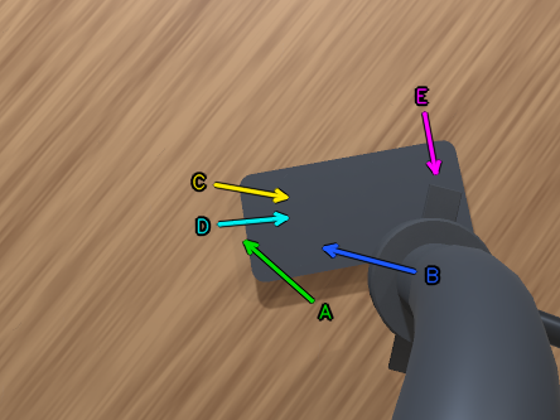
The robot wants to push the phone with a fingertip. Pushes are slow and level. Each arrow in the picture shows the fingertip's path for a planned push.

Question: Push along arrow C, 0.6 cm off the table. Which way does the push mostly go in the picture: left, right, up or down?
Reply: right

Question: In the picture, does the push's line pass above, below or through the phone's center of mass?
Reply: Through it

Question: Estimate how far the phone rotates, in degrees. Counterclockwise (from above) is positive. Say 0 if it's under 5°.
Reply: 0
